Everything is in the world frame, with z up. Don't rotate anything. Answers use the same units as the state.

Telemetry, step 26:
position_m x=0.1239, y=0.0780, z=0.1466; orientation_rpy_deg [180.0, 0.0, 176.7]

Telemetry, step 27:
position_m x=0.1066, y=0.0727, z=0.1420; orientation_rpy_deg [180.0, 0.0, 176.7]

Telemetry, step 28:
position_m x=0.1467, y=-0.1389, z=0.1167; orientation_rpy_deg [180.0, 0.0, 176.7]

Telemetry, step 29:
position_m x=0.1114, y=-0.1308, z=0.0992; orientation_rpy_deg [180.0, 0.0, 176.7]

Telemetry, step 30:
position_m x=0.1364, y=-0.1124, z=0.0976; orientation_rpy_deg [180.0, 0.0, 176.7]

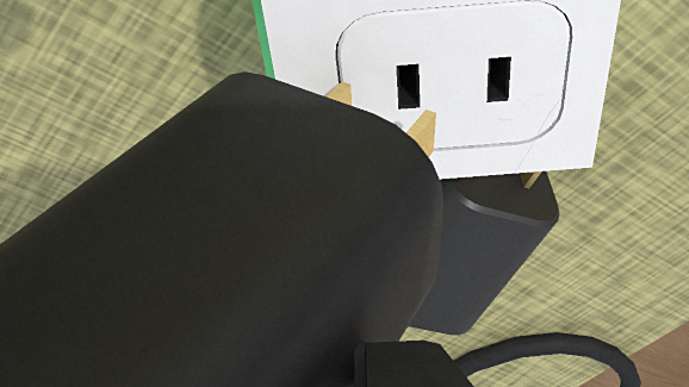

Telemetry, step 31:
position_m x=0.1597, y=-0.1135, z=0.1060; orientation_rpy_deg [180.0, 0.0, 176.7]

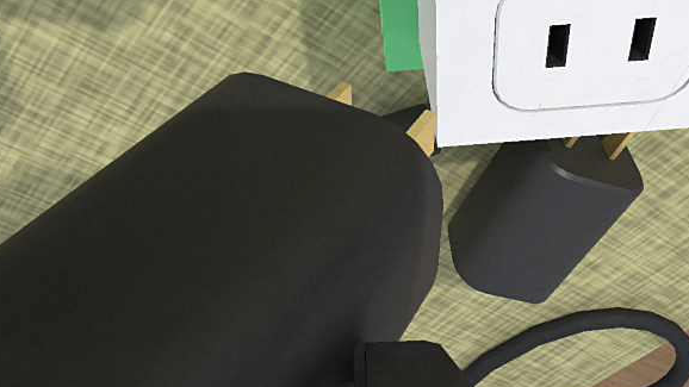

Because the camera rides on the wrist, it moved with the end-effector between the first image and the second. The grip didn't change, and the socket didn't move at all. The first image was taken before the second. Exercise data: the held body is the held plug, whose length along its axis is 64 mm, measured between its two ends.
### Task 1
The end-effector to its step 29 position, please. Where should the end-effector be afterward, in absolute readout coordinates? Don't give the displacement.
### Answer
x=0.1114, y=-0.1308, z=0.0992
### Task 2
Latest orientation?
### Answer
[180.0, 0.0, 176.7]
